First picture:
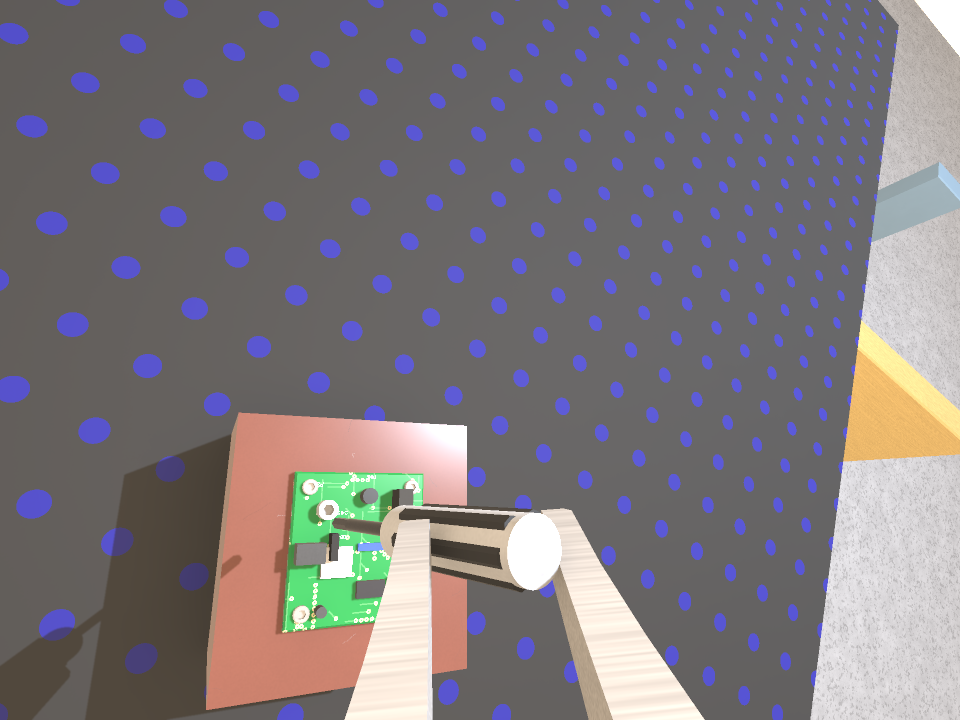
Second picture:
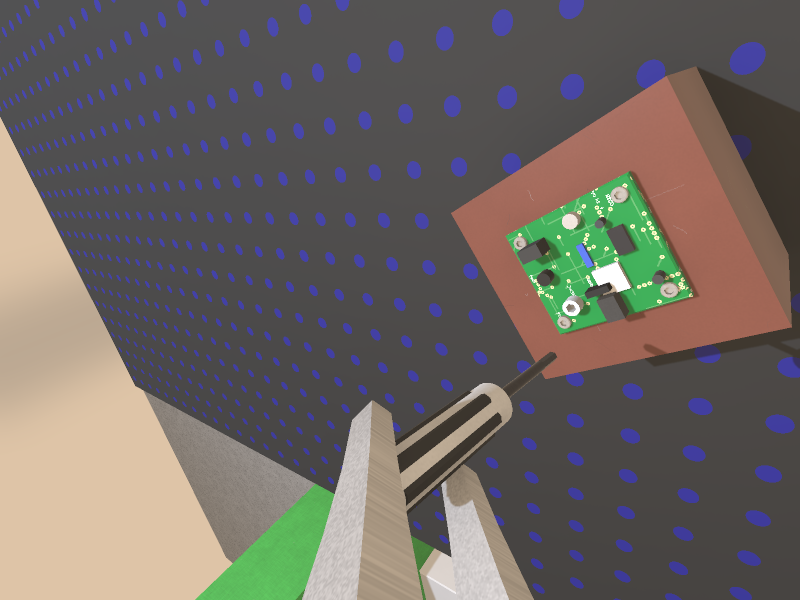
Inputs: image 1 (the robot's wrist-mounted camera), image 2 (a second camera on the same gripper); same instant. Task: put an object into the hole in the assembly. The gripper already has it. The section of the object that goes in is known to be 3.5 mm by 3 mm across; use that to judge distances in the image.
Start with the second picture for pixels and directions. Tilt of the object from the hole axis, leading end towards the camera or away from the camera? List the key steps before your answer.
Leading end at [552, 355]
50 mm back along its center line: [475, 417]
If it were straight, that would be at [487, 447]
The difference has a component of 13.8 px towards the camera
At about 2.36 px/mm, that's 13.8 / 2.36 = 5.8 mm
Its tail end leans asin(5.8 / 50) = 7° that way, so its leading end points away from the camera
=> Away

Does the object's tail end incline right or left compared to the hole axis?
Left

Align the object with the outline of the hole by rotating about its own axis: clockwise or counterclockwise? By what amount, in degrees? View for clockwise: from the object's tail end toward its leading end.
Clockwise, 3°

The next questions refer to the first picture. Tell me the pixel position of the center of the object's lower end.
[337, 522]

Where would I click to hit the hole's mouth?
[328, 509]

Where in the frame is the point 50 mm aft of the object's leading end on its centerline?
[422, 534]

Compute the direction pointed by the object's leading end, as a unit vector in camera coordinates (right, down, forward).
[-0.60, 0.18, 0.78]

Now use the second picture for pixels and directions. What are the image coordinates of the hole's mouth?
[570, 308]

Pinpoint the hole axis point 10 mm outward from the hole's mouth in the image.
[562, 319]

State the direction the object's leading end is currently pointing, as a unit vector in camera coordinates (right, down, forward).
[0.65, -0.25, 0.72]

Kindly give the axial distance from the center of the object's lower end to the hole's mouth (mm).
33.9 mm

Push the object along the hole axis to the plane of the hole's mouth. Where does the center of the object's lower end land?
[582, 314]

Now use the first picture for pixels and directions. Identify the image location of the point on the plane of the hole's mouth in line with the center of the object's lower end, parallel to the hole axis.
[317, 519]

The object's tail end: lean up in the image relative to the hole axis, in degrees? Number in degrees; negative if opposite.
-1
